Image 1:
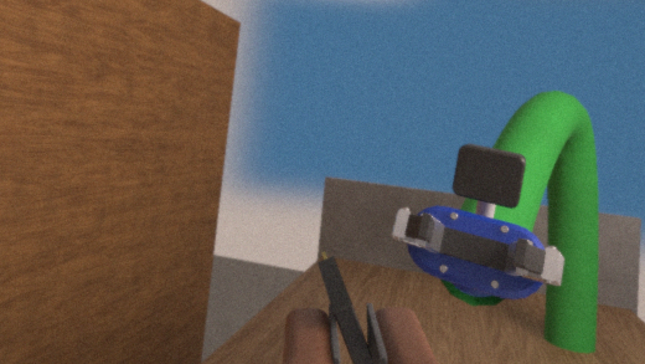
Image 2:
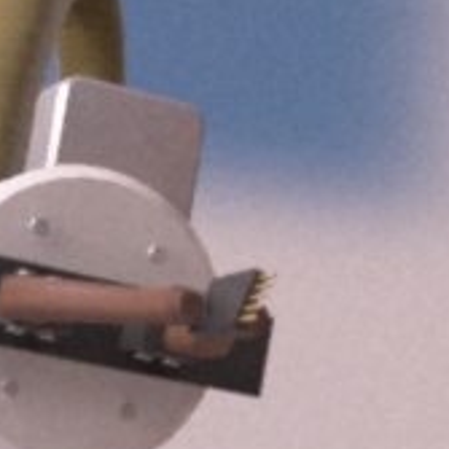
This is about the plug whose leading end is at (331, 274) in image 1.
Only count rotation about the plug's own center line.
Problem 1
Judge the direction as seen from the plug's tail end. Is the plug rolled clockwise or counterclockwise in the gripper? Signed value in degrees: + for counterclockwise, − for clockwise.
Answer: 19

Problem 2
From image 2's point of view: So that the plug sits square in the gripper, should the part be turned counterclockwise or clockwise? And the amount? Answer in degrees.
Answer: counterclockwise, 19 degrees

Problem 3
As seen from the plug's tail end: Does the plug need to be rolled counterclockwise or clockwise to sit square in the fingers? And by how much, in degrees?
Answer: clockwise, 19 degrees

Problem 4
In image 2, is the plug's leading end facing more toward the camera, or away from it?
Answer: toward
